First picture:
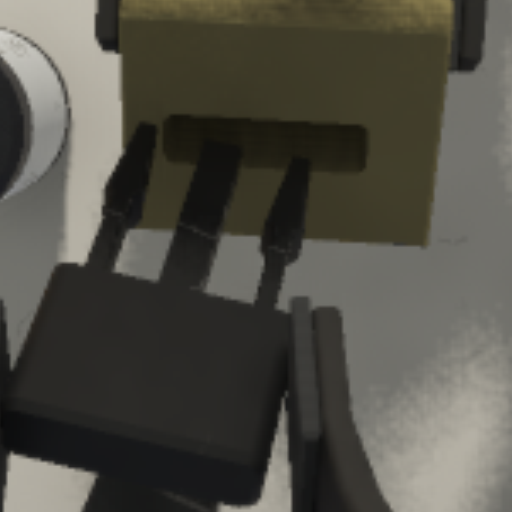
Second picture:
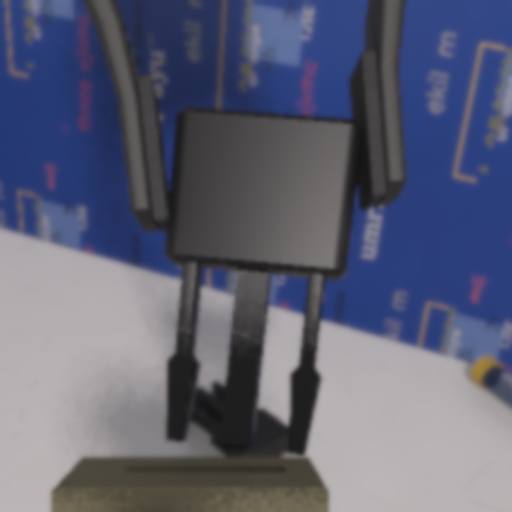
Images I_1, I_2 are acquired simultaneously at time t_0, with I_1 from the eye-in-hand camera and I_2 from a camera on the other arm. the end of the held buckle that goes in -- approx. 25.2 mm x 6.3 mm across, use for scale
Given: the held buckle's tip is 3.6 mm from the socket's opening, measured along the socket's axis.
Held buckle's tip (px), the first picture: [222, 158]
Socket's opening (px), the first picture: [264, 144]
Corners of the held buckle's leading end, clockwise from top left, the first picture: [139, 121], [311, 159], [303, 196], [134, 157]
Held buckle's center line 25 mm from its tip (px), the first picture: [181, 288]
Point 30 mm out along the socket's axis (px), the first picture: [247, 289]
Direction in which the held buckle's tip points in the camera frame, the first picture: [0.20, -0.66, 0.72]
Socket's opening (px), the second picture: [204, 469]
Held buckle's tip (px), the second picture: [236, 447]
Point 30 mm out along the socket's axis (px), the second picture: [203, 282]
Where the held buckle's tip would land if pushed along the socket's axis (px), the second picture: [236, 468]
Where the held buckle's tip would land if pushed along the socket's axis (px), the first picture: [224, 143]
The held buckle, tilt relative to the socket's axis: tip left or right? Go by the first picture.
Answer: Right
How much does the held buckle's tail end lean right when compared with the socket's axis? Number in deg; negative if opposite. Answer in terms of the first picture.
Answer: -5
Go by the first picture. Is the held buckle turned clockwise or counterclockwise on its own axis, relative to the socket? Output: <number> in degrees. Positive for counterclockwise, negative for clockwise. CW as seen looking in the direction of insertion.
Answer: -7
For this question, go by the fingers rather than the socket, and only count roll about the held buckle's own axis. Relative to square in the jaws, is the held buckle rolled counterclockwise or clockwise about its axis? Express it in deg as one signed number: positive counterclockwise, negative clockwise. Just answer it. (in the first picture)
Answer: -7
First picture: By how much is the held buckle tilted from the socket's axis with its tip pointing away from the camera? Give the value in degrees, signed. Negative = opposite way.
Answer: -4
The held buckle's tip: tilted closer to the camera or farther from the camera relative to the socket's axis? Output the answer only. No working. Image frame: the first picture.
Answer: Closer
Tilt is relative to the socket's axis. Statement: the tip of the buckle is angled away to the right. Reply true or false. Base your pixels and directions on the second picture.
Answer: false
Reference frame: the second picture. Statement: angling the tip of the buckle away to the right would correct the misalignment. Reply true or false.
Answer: true
